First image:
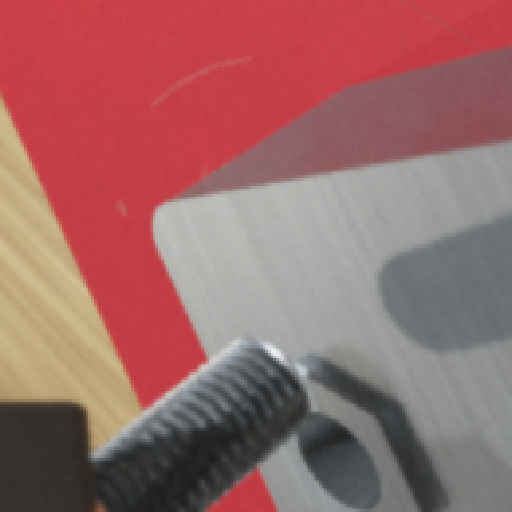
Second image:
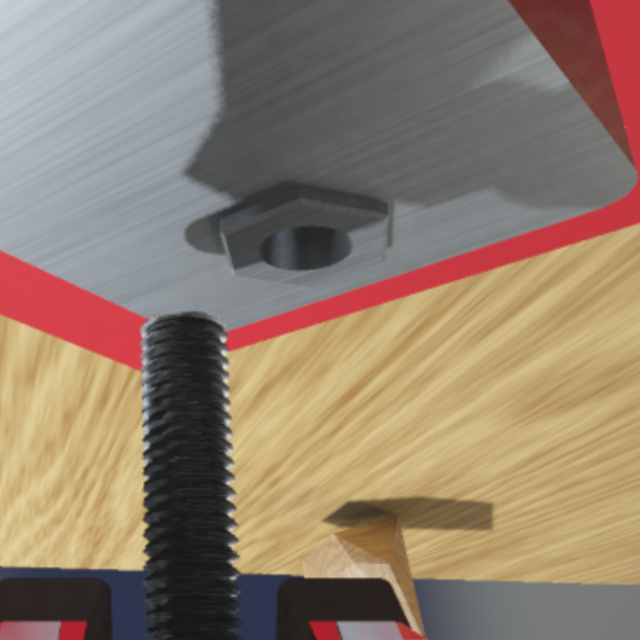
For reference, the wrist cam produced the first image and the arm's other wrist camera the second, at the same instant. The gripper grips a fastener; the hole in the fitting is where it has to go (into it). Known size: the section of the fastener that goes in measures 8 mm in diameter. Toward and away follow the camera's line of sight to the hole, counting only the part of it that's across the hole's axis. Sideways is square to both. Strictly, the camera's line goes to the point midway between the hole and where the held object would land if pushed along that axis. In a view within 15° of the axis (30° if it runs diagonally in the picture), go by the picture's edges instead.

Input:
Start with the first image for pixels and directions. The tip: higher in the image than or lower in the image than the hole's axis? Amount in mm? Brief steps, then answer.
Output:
Tip at (272, 380), hole at (337, 461)
Gap along the axis ≈ 6.2 mm
Pushed straight in, it lands at (321, 341)
Its miss has a component of 101.3 px toward the top of the picture
Scale that way ≈ 13.66 px/mm
Offset = 101.3 / 13.66 = 7.4 mm
Answer: higher, 7.4 mm
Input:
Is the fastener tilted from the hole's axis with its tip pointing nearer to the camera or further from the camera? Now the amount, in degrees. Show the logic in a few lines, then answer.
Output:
If it were straight, the fastener would be seen about 55° from end-on
It's seen about 56° from end-on
Its tail end leans 56 - 55 = 1° further from the camera, so its tip points nearer to the camera
Answer: nearer, 1°
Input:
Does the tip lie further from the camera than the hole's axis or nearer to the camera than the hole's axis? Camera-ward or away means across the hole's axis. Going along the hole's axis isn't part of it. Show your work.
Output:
The first image: tip at (272, 380), hole at (337, 461)
The second image: tip at (183, 326), hole at (305, 249)
Let g be the gap along the axis, d the offset away from the first image's camera, and s the offset downward in the first image
s ≈ -7.4 mm
In the first image it looks 0.0 mm out along the axis: 0.82 g + 0.57 d + 0.02 s = 0.0
In the second image it looks -11.4 mm across the axis (right is positive): 0.82 d + 0.57 s = -11.4
Solving: g = 6.3 mm, d = -8.8 mm
Answer: nearer
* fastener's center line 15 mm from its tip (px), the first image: (139, 490)
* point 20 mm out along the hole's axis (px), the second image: (323, 467)
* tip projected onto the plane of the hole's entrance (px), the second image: (182, 265)
